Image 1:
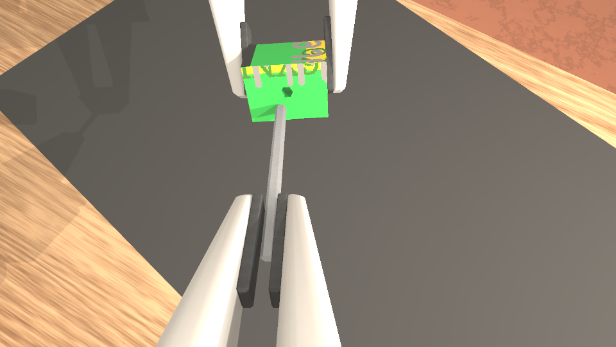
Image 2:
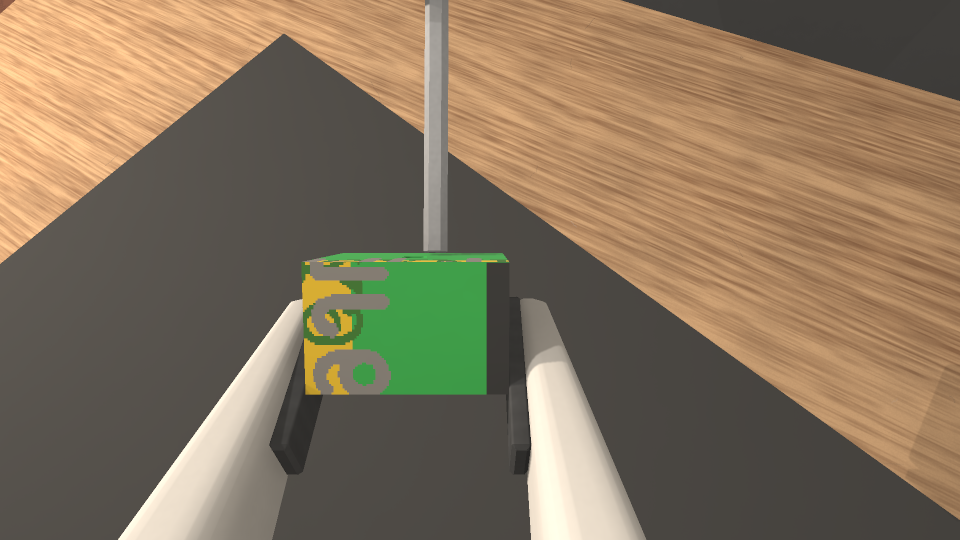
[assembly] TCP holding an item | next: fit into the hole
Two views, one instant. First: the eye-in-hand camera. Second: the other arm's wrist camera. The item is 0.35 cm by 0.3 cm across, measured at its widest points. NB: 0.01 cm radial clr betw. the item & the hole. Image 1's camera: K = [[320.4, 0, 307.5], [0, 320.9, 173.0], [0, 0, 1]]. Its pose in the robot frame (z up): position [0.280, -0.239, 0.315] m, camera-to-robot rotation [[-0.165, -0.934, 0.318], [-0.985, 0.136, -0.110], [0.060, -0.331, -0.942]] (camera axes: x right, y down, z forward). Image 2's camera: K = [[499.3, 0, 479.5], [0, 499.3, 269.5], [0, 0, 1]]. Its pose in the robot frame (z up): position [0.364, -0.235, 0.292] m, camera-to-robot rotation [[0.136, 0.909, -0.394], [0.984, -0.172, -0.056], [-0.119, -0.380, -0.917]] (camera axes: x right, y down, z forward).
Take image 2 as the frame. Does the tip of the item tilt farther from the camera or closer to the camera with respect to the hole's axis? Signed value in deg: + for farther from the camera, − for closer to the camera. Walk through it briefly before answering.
If it were straight, the item would be seen about 87° from end-on
It's seen about 93° from end-on
Its rear end leans 93 - 87 = 6° farther from the camera, so its tip points closer to the camera
Answer: -6
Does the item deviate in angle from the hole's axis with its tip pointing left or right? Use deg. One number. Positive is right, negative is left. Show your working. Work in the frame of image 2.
Tip at [435, 252]
30 mm back along its center line: [436, 46]
If it were straight, that would be at [433, 37]
The difference has a component of 3.4 px right
At about 7.05 px/mm, that's 3.4 / 7.05 = 0.5 mm
Its rear end leans asin(0.5 / 30) = 1° that way, so its tip points left
Answer: -1
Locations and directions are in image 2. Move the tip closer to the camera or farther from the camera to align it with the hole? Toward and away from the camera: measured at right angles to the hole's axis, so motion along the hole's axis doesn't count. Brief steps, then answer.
Image 2: tip at [435, 252], hole at [414, 257]
Image 1: tip at [281, 108], hole at [286, 92]
Let g be the gap along the axis, d the offset away from image 2's camera, and s the offset to the right in image 2
s ≈ 2.9 mm
In image 2 it looks 0.6 mm out along the axis: 1.0 g + 0.07 d = 0.6
In image 1 it looks 4.9 mm out along the axis: 0.49 g + 0.83 d + 0.27 s = 4.9
Solving: g = 0.3 mm, d = 4.8 mm
Answer: closer
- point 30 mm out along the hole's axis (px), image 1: [280, 156]
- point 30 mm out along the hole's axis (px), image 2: [412, 25]
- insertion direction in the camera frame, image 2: [0.00, 1.00, 0.09]
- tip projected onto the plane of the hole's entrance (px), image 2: [435, 254]
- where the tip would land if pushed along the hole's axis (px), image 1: [281, 107]
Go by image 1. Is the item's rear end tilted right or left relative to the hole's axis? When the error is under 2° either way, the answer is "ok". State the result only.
ok
